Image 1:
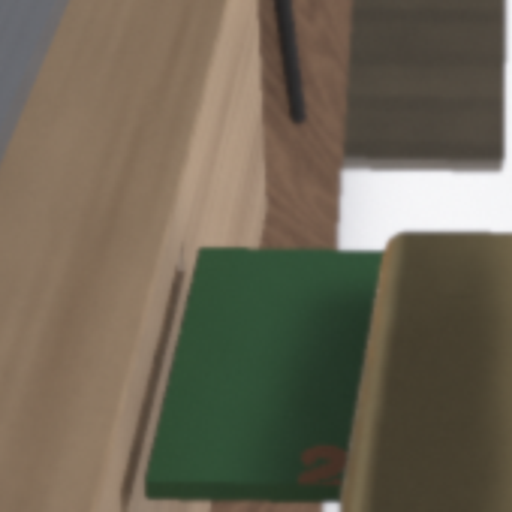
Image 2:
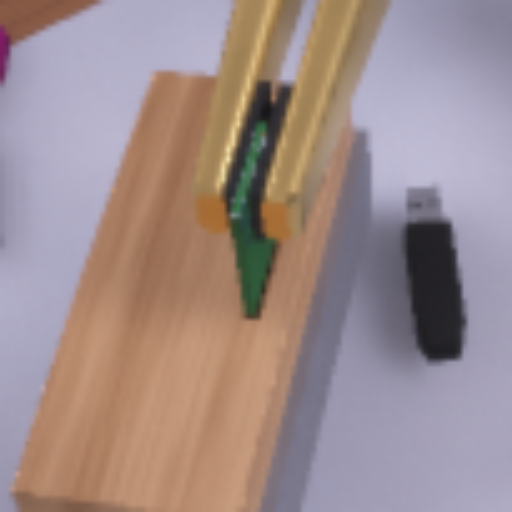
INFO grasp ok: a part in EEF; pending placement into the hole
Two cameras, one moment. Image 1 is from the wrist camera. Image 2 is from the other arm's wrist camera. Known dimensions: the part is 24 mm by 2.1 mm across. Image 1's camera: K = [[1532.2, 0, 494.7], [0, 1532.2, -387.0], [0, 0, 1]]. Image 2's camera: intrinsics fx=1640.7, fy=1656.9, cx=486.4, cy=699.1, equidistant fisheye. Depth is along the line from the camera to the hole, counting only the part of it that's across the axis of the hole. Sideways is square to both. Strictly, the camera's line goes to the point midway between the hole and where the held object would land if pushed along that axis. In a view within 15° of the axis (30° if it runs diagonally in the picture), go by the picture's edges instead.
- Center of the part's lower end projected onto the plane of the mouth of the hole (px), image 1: [157, 362]
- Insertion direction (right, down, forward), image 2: [-0.03, 0.38, 0.92]
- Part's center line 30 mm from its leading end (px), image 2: [250, 174]
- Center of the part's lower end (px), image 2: [262, 269]
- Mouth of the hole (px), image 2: [264, 269]
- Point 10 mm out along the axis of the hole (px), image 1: [273, 374]
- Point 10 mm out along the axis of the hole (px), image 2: [260, 239]
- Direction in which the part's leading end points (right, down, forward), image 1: [-1.00, -0.02, -0.01]
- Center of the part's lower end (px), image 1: [173, 363]
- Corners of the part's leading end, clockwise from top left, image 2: [270, 223], [279, 224], [254, 316], [244, 315]
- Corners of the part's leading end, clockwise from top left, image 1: [198, 246], [199, 264], [144, 500], [143, 481]
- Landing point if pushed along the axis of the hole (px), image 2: [263, 273]
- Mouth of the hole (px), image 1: [155, 372]
